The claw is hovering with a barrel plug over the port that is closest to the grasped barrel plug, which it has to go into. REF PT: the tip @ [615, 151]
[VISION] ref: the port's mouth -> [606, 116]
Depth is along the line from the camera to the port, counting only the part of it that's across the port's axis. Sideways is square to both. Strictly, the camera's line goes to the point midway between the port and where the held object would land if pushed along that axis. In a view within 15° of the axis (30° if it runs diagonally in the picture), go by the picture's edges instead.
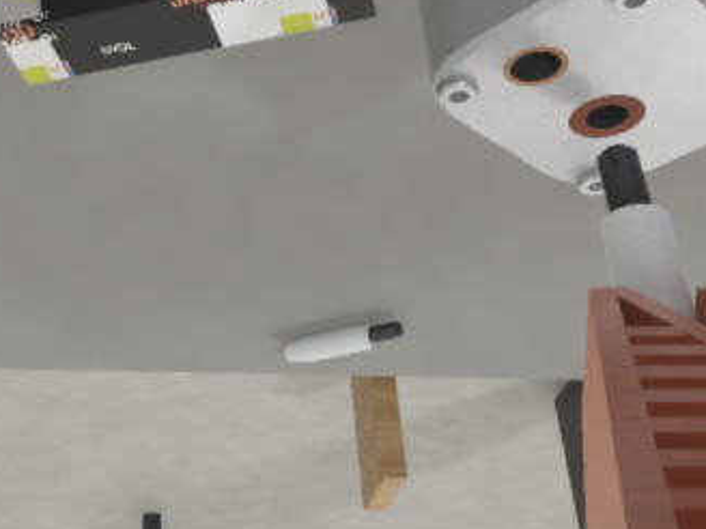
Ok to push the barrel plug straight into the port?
Yes. It's lined up and straight, so slide it straight in.
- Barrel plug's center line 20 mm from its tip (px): [649, 281]
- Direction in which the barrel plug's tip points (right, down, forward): [-0.01, -0.83, 0.56]
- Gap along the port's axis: 0.006 m
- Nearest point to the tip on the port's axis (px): [615, 151]
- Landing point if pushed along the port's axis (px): [606, 117]
